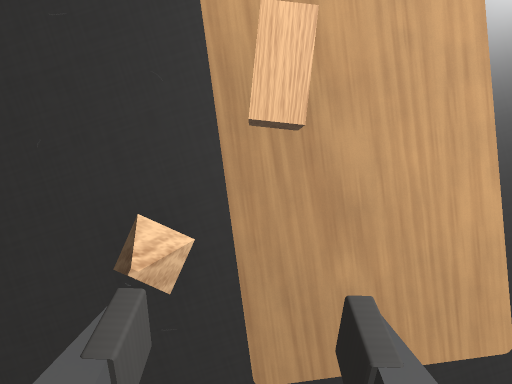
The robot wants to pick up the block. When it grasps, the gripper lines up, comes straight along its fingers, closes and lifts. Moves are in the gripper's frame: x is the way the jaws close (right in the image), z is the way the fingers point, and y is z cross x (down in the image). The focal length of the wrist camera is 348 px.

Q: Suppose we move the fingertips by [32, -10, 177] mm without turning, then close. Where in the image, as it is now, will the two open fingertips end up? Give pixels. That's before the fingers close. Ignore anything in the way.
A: [265, 121] and [331, 123]

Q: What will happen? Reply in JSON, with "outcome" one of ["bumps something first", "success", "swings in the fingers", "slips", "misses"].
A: {"outcome": "bumps something first"}
